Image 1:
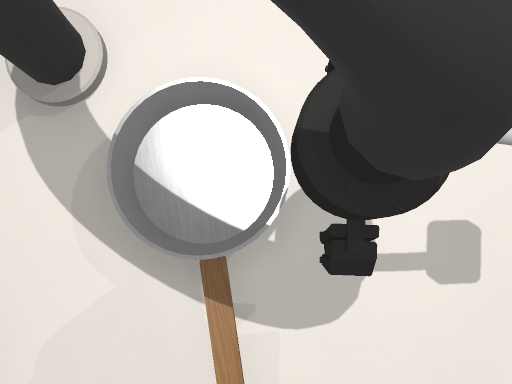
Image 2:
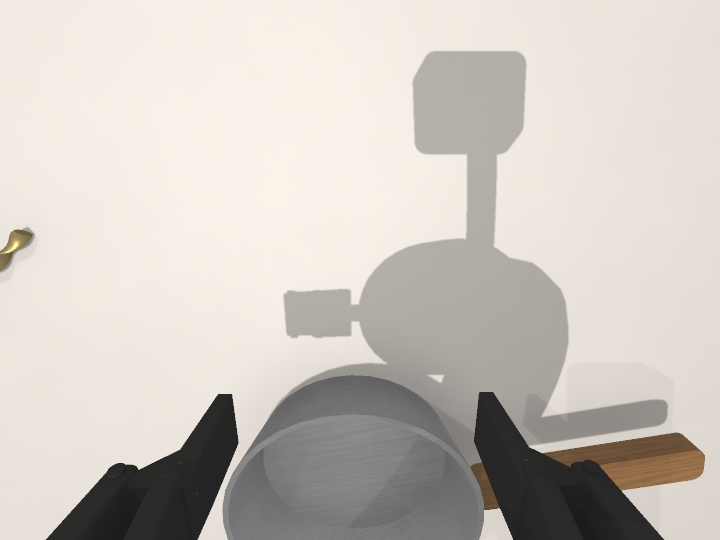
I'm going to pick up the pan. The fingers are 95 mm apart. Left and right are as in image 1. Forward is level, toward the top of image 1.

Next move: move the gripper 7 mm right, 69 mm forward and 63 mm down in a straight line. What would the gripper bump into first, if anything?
Nothing
